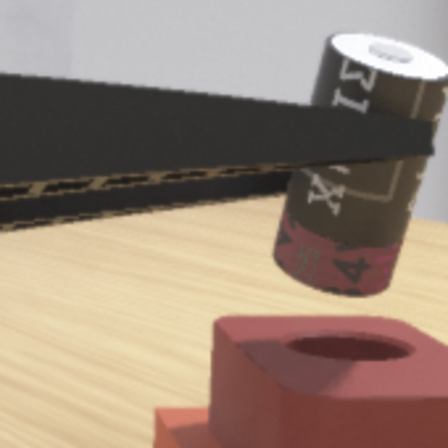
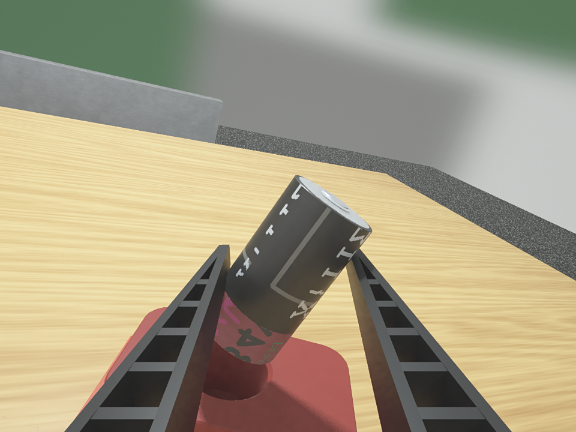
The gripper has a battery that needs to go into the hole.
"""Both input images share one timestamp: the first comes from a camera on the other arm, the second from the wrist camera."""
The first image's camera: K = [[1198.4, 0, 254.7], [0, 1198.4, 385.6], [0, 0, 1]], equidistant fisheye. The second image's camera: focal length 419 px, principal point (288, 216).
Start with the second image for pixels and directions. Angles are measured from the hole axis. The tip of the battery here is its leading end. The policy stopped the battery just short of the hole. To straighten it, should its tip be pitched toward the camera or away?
Its tip should be pitched away from the camera.
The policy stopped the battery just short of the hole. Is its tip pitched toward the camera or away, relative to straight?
Its tip is pitched toward the camera.
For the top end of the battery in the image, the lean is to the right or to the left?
right
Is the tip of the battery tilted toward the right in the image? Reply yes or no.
no
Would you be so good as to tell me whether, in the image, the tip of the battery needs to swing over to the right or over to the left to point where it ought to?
It needs to swing 19.5° over to the right.
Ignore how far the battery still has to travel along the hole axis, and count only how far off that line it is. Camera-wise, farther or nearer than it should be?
Nearer
